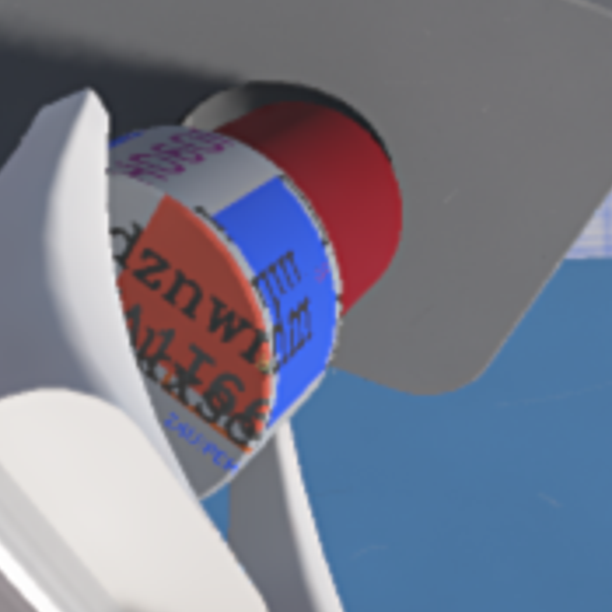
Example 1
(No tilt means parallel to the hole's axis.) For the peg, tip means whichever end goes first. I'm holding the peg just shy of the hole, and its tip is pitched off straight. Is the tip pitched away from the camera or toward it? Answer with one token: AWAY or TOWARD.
AWAY
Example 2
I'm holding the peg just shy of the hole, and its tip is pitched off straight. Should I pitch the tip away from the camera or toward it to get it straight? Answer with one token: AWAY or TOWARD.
TOWARD
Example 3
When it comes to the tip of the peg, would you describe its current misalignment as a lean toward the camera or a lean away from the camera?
Away
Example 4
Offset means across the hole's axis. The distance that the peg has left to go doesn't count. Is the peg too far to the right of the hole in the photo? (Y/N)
Y
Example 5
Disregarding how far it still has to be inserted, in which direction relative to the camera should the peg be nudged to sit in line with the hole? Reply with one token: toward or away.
away
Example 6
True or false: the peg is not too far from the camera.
True
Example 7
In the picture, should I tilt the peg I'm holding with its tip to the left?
Yes
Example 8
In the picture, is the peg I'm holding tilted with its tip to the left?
No
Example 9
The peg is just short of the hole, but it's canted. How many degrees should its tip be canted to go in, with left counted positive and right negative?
+17°
